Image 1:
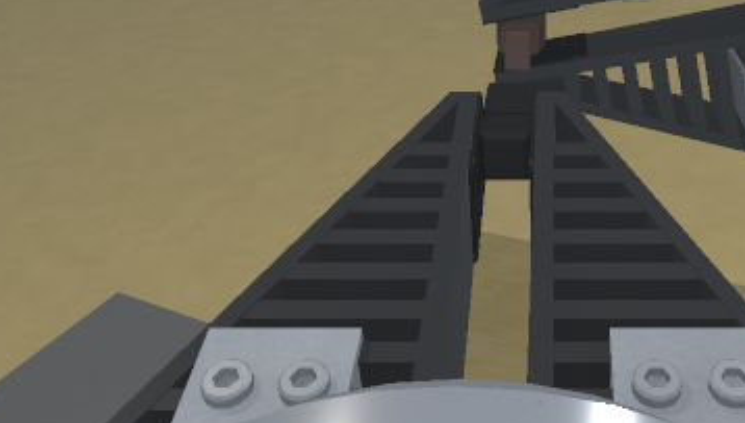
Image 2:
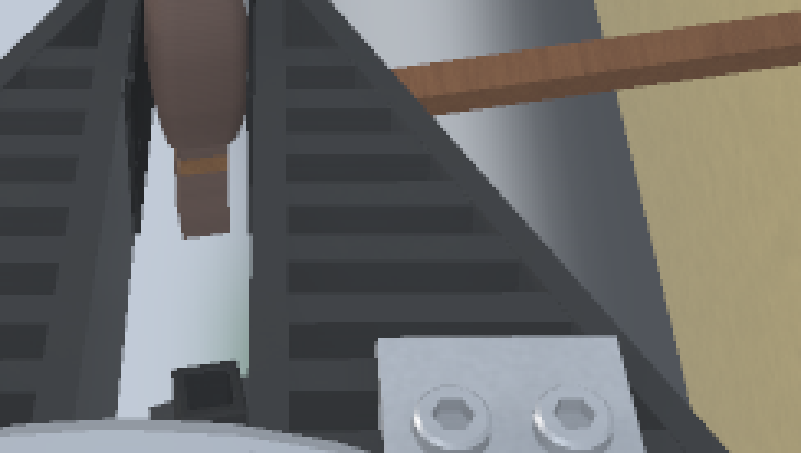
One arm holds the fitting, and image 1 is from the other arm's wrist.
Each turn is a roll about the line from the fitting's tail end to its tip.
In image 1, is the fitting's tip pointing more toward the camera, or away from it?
toward
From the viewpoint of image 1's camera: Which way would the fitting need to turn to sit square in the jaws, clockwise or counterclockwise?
counterclockwise
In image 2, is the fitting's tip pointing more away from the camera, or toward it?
away
